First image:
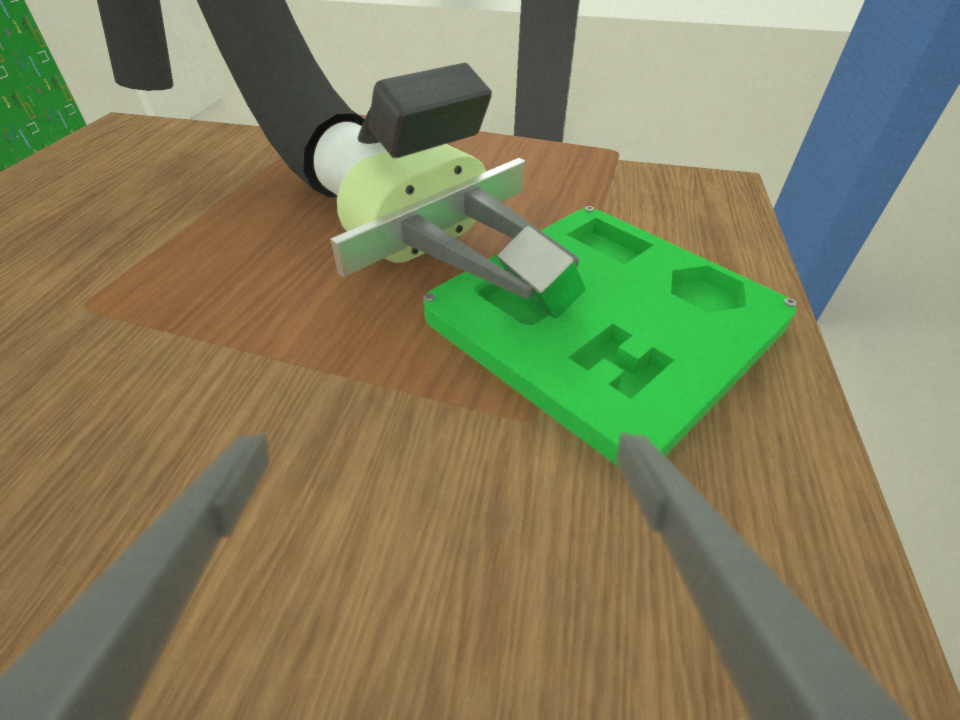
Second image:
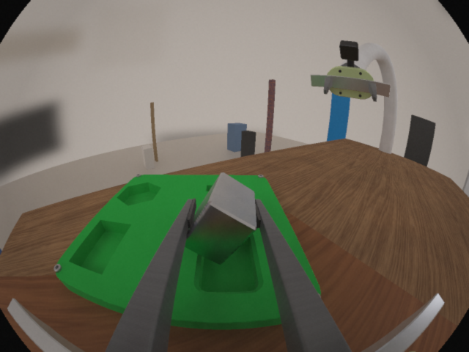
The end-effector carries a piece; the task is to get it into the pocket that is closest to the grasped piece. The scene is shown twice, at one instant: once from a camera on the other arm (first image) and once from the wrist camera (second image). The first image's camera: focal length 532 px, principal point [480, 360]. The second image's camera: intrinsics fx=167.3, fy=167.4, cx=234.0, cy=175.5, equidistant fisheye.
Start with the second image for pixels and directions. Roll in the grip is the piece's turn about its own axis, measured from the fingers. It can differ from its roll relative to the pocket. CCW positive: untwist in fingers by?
+9°
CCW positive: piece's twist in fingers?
-9°
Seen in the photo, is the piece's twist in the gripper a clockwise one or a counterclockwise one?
It's a clockwise twist.
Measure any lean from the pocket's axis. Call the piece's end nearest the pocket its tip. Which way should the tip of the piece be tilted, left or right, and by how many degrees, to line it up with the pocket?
Right, 31 degrees
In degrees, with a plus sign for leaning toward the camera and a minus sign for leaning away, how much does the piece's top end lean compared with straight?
+4°
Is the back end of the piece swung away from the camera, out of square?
No
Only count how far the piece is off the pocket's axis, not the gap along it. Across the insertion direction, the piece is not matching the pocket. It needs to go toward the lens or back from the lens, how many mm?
Toward the lens, 12 mm.
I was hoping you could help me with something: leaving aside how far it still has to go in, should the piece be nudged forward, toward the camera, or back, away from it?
forward
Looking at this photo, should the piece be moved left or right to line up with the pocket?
It should be moved right.
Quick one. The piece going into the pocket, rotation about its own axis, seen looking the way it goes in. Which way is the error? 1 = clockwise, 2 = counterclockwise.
1
